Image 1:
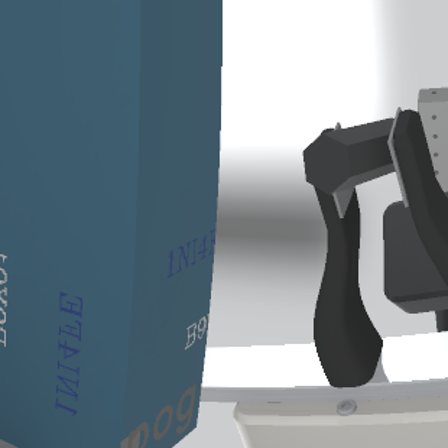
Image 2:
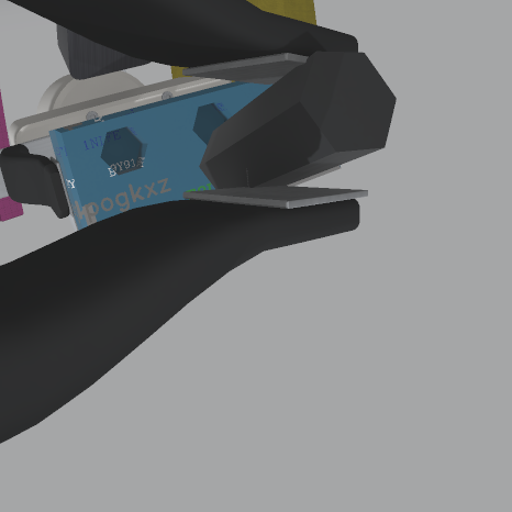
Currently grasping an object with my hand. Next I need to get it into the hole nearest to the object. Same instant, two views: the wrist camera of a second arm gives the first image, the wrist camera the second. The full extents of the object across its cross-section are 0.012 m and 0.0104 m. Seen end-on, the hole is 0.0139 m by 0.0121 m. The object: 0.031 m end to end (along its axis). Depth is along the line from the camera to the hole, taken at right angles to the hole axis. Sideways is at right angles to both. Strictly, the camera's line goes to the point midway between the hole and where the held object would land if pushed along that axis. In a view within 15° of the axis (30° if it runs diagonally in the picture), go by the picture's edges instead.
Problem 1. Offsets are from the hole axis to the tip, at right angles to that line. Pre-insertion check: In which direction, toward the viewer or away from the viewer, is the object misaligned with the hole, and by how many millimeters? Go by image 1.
Away from the viewer, 1.7 mm

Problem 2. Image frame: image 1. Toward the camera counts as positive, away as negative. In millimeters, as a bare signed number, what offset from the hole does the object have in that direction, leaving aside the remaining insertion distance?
-1.7

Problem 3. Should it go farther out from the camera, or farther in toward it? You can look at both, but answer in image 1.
Farther in toward the camera, 1.7 mm.

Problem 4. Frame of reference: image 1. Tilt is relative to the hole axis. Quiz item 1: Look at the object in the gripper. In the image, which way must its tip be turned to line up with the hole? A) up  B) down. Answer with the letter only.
B

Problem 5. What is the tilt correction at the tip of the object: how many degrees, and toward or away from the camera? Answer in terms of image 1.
12° toward the camera
